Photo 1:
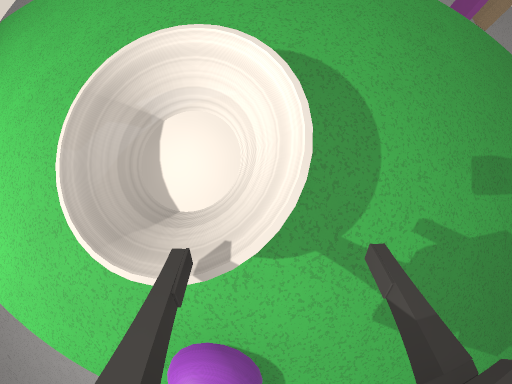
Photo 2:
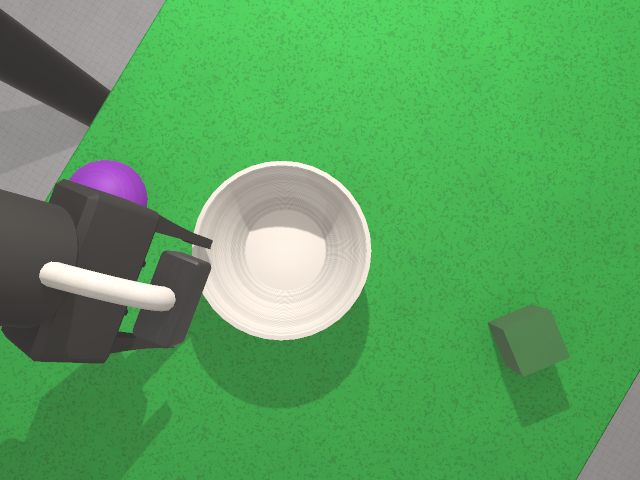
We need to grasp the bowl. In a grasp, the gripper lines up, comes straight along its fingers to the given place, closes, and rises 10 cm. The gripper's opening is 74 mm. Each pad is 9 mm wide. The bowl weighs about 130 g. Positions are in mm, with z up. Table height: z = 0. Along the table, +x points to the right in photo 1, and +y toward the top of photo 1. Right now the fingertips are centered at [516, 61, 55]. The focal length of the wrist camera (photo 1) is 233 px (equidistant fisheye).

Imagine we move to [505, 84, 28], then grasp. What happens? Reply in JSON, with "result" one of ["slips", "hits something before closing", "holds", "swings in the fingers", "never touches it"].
{"result": "swings in the fingers"}

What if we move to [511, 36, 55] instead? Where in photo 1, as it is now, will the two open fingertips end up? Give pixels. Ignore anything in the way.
[181, 309] and [352, 305]

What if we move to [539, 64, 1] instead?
[250, 239] and [361, 235]

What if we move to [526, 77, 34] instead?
[221, 216] and [365, 213]
